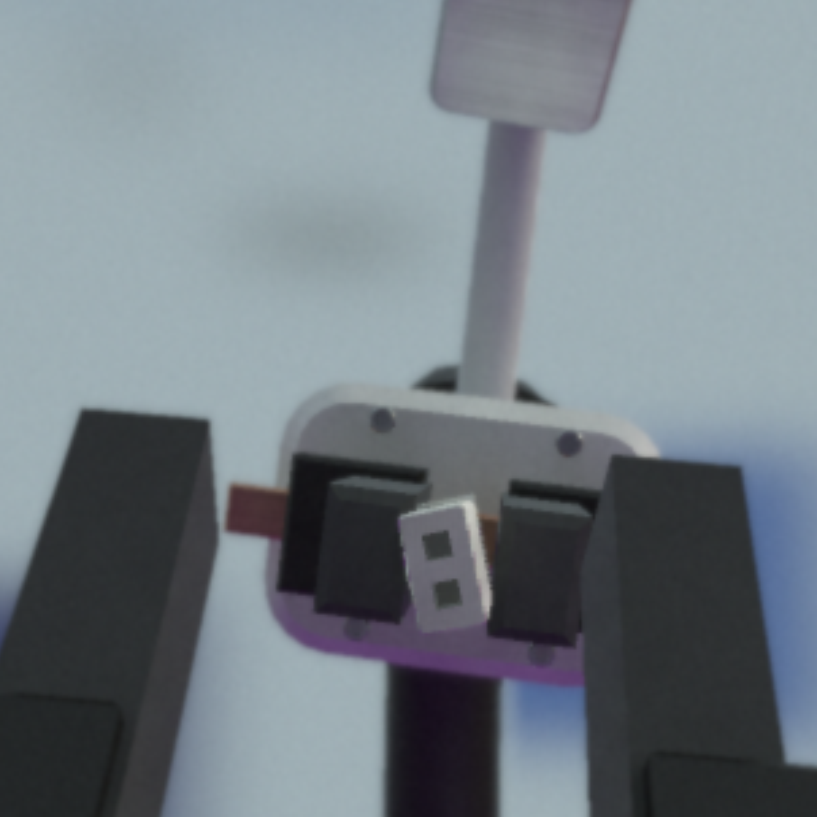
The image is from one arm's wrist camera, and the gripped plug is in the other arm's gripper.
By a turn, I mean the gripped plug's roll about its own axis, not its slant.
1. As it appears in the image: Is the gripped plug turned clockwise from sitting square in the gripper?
no
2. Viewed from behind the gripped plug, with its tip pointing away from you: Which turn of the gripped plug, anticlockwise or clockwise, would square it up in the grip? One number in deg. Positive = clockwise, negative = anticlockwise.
-18.4
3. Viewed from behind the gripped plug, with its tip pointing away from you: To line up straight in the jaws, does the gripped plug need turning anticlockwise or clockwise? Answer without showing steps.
anticlockwise
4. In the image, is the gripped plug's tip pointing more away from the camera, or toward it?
toward
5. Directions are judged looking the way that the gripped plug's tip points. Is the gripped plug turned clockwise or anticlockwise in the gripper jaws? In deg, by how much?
clockwise, 18.4°
